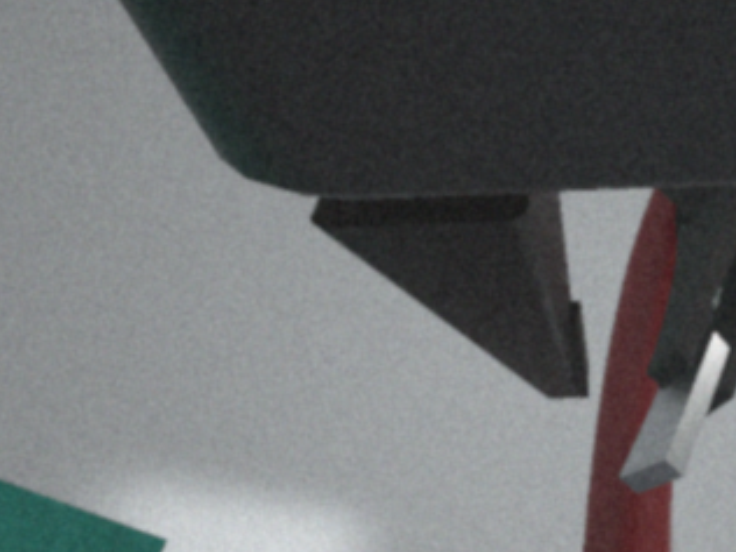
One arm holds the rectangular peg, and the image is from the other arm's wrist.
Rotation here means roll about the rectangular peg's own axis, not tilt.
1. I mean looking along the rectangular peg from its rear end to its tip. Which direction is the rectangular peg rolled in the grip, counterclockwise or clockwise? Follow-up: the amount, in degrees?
Counterclockwise, 9°
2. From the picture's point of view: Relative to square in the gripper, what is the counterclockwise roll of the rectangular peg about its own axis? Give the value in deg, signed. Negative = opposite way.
-9
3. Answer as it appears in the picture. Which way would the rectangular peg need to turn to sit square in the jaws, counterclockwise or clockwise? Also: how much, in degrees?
Counterclockwise, 9°
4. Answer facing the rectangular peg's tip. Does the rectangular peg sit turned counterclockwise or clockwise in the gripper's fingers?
Clockwise
